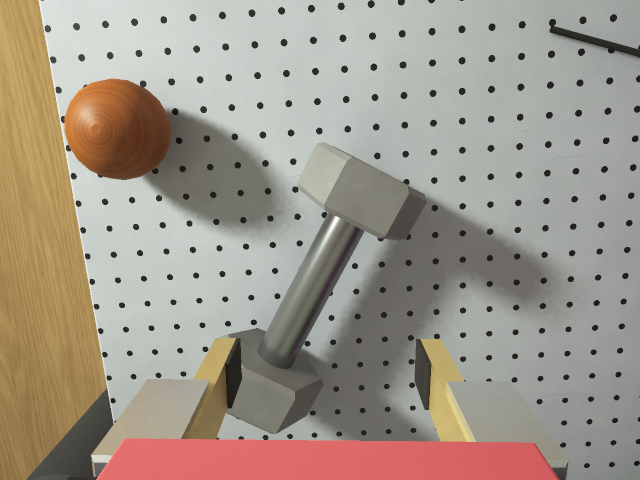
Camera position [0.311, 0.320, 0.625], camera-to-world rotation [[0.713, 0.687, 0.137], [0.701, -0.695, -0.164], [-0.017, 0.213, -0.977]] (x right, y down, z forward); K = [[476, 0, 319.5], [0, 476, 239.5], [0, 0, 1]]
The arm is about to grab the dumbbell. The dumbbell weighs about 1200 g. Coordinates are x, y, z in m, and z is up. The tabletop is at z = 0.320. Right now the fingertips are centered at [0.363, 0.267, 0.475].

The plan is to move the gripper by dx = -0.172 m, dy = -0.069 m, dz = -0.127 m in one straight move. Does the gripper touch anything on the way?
Yes.
